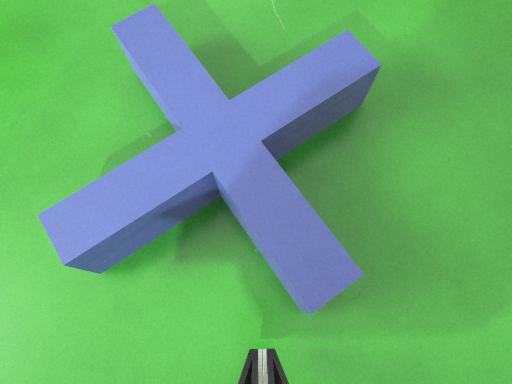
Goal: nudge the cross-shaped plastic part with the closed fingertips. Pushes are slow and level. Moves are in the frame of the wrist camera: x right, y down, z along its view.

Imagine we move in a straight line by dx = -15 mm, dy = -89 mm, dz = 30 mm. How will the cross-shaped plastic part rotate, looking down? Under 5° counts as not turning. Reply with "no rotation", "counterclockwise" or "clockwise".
no rotation
